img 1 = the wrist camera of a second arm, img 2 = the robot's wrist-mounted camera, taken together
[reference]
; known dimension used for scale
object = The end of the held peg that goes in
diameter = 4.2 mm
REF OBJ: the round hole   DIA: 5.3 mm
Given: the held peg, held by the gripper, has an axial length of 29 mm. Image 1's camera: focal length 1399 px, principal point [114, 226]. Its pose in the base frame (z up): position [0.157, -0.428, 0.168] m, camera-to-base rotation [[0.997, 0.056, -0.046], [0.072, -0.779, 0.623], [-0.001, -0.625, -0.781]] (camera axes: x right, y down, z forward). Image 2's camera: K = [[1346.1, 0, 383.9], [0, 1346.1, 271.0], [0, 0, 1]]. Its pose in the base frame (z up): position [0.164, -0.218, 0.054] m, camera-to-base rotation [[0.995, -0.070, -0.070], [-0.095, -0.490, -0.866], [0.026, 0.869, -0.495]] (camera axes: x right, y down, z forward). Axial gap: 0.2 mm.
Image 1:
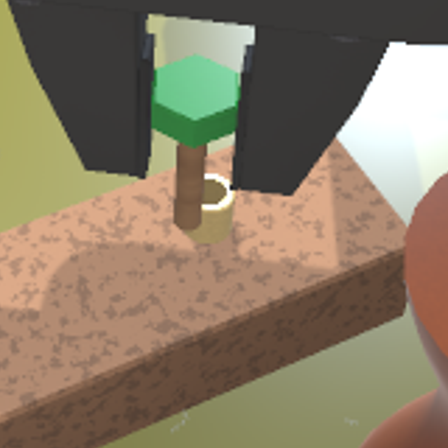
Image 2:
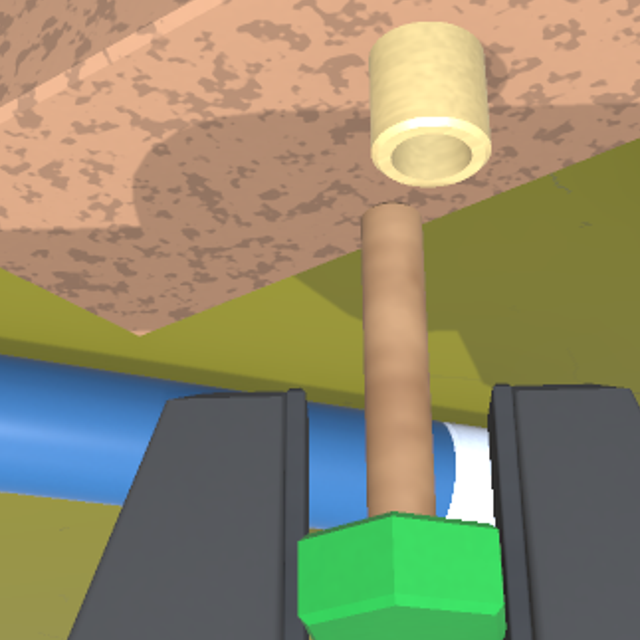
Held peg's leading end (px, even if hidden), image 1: [187, 221]
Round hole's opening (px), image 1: [209, 191]
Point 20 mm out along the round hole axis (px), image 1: [217, 100]
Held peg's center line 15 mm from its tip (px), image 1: [191, 155]
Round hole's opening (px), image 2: [431, 157]
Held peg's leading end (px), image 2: [391, 214]
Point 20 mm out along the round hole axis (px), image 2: [446, 445]
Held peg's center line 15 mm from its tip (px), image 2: [398, 415]
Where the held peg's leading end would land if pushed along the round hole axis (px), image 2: [391, 212]
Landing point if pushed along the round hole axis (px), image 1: [187, 222]
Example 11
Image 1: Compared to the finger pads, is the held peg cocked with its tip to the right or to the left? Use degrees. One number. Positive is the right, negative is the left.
0
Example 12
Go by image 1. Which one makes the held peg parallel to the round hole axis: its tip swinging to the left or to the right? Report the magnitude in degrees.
0 deg
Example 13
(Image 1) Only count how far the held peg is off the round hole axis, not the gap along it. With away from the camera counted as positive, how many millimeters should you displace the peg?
6.4 mm
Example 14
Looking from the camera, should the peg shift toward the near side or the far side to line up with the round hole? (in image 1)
Far side
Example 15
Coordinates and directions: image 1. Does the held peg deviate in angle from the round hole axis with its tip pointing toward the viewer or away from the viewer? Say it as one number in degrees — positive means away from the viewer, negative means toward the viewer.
0
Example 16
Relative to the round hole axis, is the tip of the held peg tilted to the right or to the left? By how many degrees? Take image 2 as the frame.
0 deg
